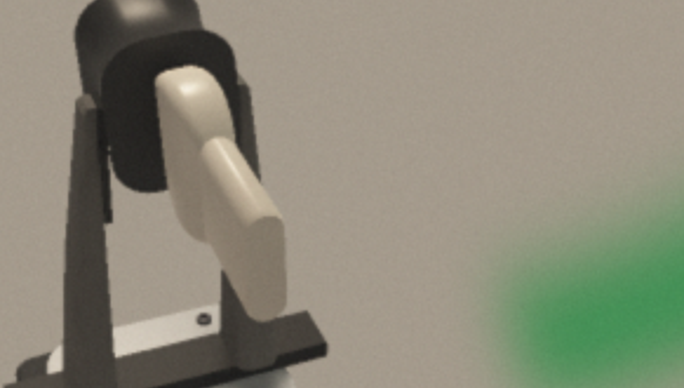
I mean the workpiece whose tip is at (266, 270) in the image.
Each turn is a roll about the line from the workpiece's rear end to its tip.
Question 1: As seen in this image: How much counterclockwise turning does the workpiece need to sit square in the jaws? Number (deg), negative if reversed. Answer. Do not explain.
-4

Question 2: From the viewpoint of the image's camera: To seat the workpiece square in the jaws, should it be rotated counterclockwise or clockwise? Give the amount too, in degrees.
Clockwise, 4 deg

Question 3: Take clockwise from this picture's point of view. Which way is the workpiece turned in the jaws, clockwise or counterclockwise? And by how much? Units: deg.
Counterclockwise, 4 deg

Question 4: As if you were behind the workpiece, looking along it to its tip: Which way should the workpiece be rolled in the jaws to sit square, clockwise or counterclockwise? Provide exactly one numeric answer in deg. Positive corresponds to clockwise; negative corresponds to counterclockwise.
-4
